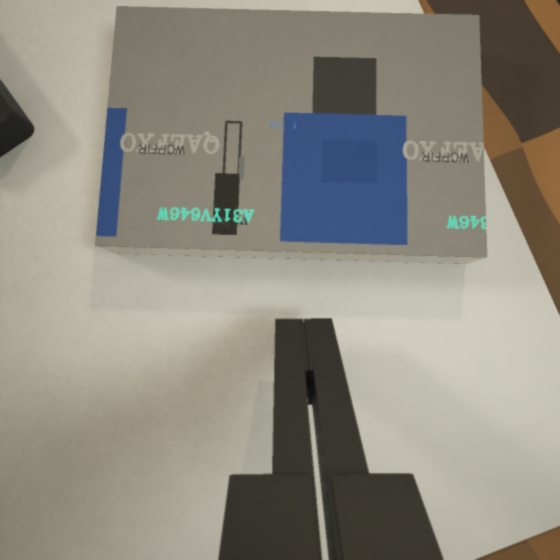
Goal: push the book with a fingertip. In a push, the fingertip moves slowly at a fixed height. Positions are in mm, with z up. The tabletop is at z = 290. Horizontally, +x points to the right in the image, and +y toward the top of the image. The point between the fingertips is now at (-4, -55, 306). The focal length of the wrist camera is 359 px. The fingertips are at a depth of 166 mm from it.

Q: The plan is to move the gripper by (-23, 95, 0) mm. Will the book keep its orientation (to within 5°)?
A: No

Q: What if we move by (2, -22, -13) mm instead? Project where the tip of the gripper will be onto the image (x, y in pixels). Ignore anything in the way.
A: (305, 379)
